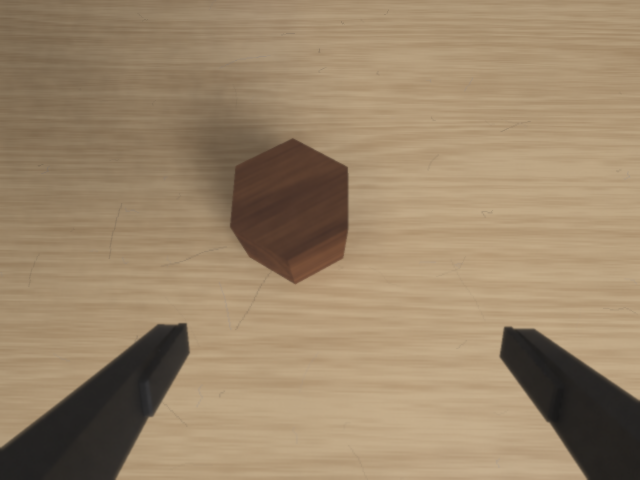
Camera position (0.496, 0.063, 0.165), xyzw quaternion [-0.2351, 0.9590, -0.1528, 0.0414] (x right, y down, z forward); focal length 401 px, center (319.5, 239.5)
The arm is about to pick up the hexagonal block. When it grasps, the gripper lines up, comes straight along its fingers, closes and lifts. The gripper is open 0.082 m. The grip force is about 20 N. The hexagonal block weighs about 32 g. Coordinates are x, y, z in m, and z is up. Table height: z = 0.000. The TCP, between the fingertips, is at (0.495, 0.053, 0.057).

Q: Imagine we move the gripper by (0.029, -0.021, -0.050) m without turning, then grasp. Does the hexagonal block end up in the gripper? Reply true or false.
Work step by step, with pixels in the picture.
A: Open fingertips: (195, 267) and (397, 269)
Their height above the table: 0.006 m
Way in: clear.
The fingers overlap it by 0.015 m from their tips.
They only catch its edge, so the first finger pushes it aside.
Answer: false
